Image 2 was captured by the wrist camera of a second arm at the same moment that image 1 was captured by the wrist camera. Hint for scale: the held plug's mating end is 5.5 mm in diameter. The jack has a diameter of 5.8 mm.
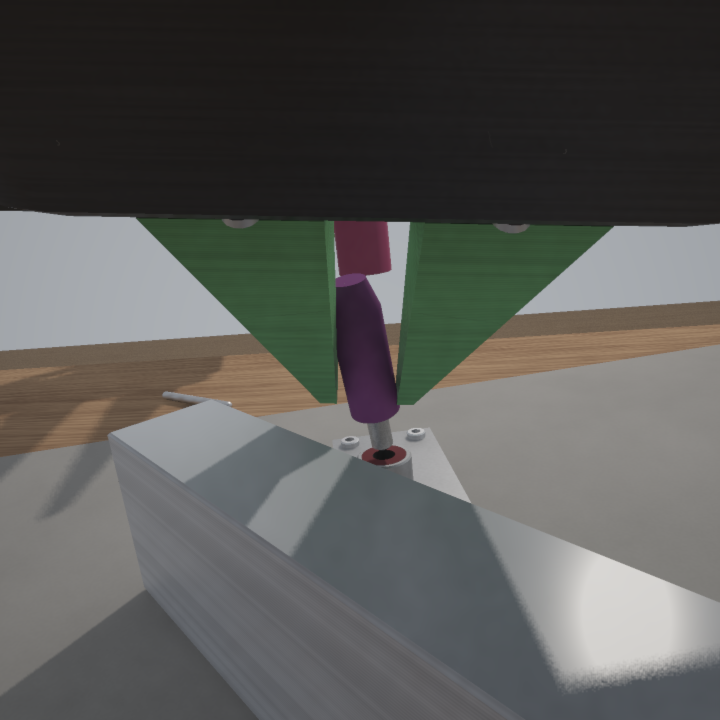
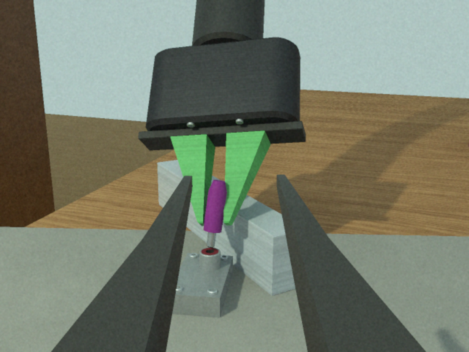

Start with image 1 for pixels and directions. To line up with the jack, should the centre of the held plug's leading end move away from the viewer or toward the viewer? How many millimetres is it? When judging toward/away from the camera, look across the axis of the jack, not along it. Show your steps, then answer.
Image 1: tip at (382, 445), jack at (383, 454)
Image 2: tip at (210, 246), jack at (209, 251)
Let g be the gap along the axis, d the offset away from image 1's camera, and s the offset to the right in image 1
s ≈ 0.0 mm
In image 1 it looks 2.3 mm out along the axis: 0.9 g + 0.43 d = 2.3
In image 2 it looks 2.9 mm out along the axis: 0.9 g - 0.41 d + 0.11 s = 2.9
Solving: g = 2.9 mm, d = -0.7 mm
=> 0.7 mm away
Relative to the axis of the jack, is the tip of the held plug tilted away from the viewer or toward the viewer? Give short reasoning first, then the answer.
If it were straight, the held plug would be seen about 65° from end-on
It's seen about 54° from end-on
Its back end leans 65 - 54 = 11° toward the viewer, so its tip points away from the viewer
=> away
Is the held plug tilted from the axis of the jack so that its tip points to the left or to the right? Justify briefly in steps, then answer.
Tip at (382, 445)
30 mm back along its center line: (360, 339)
If it were straight, that would be at (371, 329)
The difference has a component of 12.1 px to the left
At about 4.32 px/mm, that's 12.1 / 4.32 = 2.8 mm
Its back end leans asin(2.8 / 30) = 5° that way, so its tip points to the right
=> right
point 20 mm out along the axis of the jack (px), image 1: (376, 380)
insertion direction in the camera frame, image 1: [0.10, 0.96, 0.27]
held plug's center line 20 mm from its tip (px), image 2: (214, 217)
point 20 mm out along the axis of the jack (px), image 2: (209, 223)
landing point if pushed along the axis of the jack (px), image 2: (210, 250)
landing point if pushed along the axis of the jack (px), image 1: (383, 456)
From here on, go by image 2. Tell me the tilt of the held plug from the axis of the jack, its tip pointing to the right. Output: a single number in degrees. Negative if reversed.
-8
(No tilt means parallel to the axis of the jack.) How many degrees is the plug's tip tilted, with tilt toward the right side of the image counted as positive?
-8°
